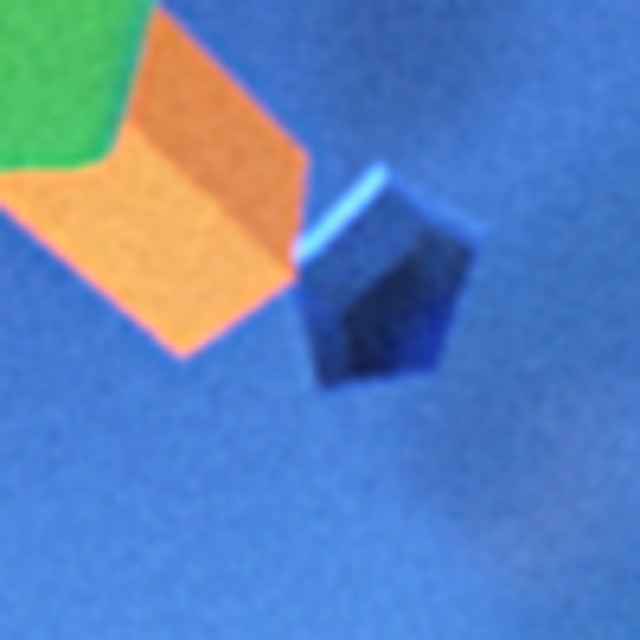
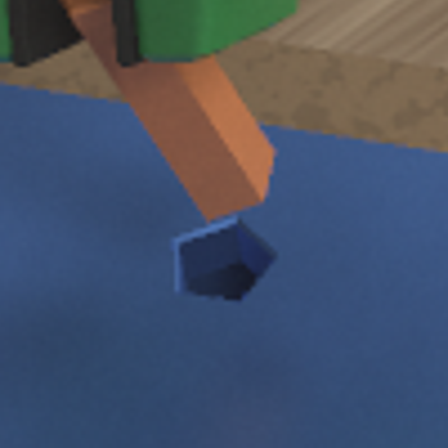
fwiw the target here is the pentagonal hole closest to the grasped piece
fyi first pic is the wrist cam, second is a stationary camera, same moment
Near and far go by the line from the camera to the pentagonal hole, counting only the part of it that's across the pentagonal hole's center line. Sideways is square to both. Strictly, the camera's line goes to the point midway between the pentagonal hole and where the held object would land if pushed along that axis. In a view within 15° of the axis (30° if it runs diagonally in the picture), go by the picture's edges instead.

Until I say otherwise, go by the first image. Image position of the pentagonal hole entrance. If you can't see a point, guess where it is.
(376, 286)

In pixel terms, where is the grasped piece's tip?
(228, 252)

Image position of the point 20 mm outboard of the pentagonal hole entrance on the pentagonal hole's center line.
(140, 86)

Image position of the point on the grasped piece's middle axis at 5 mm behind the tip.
(146, 177)

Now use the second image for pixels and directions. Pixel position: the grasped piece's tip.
(233, 182)

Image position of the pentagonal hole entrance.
(221, 260)

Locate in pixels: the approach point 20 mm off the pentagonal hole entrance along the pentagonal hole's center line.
(196, 105)

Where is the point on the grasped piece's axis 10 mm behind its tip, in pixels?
(185, 110)

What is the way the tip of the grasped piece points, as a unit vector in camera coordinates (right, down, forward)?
[0.29, 0.61, 0.74]

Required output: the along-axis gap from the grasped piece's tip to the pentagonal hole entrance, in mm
12.3

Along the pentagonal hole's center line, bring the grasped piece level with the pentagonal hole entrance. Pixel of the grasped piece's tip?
(247, 276)

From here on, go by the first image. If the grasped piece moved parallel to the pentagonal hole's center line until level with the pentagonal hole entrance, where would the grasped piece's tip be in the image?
(366, 360)

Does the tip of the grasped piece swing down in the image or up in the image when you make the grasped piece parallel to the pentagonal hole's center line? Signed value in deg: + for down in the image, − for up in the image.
-3

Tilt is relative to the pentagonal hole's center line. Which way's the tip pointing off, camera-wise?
Toward the camera.

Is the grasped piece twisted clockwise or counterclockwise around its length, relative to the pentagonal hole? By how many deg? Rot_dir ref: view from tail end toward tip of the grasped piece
22 deg counterclockwise

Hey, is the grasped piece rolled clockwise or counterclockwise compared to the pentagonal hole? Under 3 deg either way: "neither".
Counterclockwise

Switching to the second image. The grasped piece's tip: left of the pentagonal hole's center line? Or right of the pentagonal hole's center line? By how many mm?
1.9 mm right

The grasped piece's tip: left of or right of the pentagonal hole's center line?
Right
